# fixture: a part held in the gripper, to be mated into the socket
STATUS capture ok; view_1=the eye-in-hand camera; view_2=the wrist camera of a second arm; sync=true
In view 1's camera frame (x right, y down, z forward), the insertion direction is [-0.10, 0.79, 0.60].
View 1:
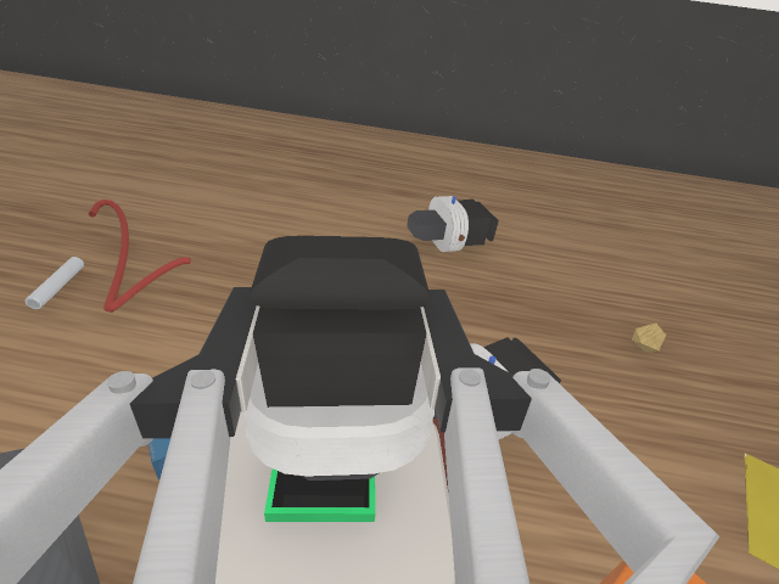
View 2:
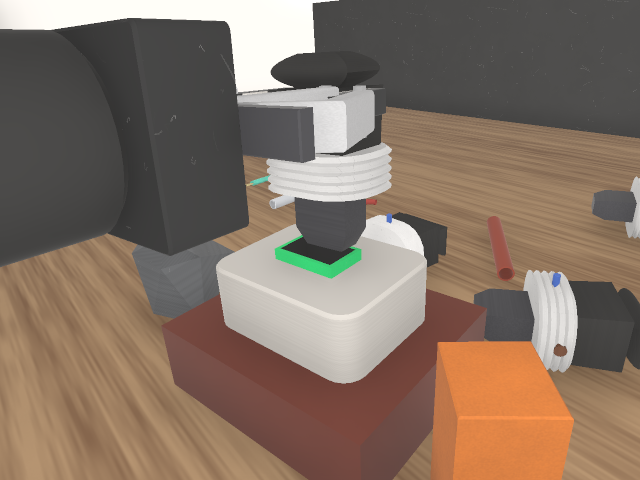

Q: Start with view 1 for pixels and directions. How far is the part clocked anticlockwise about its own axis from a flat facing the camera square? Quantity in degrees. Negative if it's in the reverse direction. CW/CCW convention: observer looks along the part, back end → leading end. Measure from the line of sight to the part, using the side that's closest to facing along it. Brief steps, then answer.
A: Across its leading end, its midline runs from (310, 465) to (369, 463)
Square to the camera, that would run from (310, 465) to (369, 463)
So it's rolled about 0°
Final answer: 0

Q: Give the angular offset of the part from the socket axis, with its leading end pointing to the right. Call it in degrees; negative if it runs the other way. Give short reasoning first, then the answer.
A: Leading end at (340, 464)
50 mm back along its center line: (341, 363)
If it were straight, that would be at (346, 369)
The difference has a component of 5.3 px to the left
At about 3.39 px/mm, that's 5.3 / 3.39 = 1.6 mm
Its back end leans asin(1.6 / 50) = 2° that way, so its leading end points to the right
Final answer: 2

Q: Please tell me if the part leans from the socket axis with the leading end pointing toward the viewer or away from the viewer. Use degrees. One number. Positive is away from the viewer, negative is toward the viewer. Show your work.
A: Leading end at (340, 464)
50 mm back along its center line: (341, 363)
If it were straight, that would be at (346, 369)
The difference has a component of 6.5 px away from the viewer
At about 2.51 px/mm, that's 6.5 / 2.51 = 2.6 mm
Its back end leans asin(2.6 / 50) = 3° that way, so its leading end points toward the viewer
Final answer: -3

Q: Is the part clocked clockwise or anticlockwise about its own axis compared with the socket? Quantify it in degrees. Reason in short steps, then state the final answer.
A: Across its leading end, its midline runs from (310, 465) to (369, 463)
Matched to the socket, that would run from (310, 464) to (369, 464)
So it's rolled about 2° anticlockwise
Final answer: Anticlockwise, 2 deg

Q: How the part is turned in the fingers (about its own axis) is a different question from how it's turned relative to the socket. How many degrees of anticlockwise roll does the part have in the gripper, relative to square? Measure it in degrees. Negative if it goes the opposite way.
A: 0

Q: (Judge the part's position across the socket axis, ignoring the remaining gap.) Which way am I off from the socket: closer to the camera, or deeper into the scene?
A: Deeper into the scene.

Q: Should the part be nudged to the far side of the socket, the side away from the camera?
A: No

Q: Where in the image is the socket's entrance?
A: (323, 479)

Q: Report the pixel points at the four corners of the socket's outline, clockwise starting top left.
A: (280, 453), (369, 454), (369, 507), (271, 507)

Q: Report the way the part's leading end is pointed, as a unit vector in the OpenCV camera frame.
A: [-0.07, 0.82, 0.56]

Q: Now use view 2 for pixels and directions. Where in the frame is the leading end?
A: (331, 243)

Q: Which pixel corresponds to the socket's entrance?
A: (317, 248)

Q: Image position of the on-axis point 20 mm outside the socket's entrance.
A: (315, 211)

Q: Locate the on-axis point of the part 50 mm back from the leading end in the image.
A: (327, 143)

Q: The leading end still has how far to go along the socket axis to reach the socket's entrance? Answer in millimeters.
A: 2.8 mm

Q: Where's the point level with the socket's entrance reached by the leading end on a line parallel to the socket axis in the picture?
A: (331, 248)

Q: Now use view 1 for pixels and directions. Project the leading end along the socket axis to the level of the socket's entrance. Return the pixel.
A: (340, 468)
